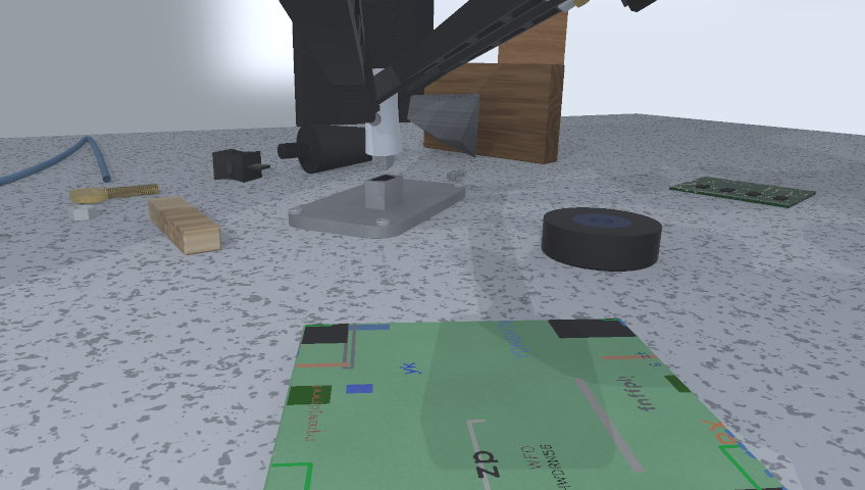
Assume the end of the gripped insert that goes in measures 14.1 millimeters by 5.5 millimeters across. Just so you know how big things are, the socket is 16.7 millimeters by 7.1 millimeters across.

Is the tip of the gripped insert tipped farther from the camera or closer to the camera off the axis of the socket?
farther
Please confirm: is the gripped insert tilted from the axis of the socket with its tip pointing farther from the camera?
yes
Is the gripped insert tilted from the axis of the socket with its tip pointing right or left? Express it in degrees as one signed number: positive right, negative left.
+4
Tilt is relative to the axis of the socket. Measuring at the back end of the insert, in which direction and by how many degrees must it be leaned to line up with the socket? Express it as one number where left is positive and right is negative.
-4°
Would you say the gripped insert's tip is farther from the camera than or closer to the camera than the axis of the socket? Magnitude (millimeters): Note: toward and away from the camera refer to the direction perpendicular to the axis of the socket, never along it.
Unclear from this view: somewhere between 11.0 mm closer and 1.0 mm farther. I'd look again from closer, or from another side.
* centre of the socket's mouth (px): (384, 178)
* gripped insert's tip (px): (385, 167)
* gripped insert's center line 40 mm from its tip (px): (378, 78)
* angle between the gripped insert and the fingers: 59°
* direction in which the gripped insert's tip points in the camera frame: [0.04, 0.91, 0.42]
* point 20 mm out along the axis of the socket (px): (384, 134)
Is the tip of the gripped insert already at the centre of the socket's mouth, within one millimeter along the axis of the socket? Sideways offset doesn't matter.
no
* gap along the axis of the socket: 5.7 mm
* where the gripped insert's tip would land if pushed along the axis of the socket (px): (385, 179)
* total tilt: 9°
